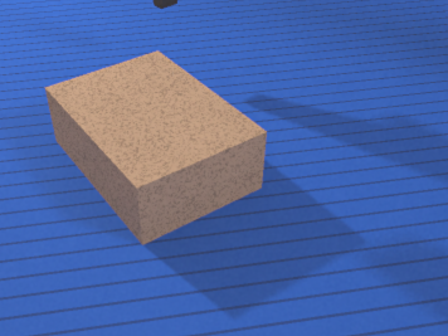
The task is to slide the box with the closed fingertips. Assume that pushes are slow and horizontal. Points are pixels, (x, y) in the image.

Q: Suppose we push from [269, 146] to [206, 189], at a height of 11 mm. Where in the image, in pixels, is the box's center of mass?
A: [151, 136]

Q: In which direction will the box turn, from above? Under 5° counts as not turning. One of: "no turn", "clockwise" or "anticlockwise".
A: clockwise
